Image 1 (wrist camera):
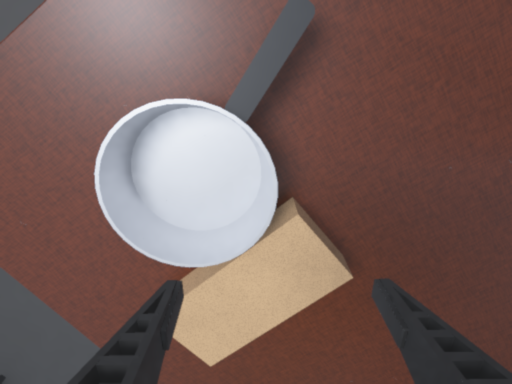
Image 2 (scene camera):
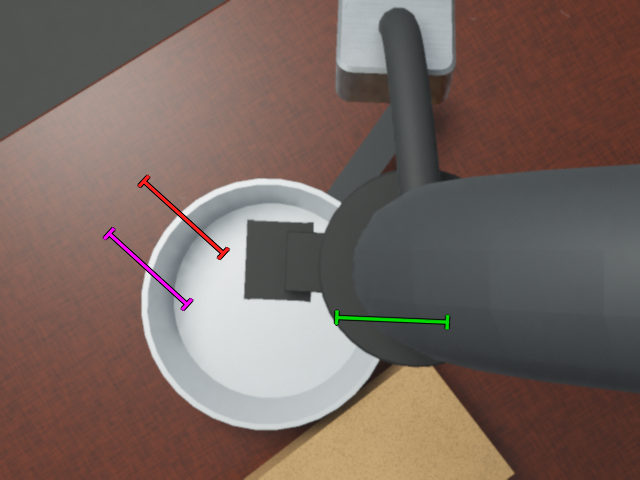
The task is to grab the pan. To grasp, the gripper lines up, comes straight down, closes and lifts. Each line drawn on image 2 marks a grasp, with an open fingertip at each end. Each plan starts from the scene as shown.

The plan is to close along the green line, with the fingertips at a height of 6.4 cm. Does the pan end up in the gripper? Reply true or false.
false

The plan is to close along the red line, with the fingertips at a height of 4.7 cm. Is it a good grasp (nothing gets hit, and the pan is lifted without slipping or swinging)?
No

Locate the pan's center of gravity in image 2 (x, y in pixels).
(274, 294)
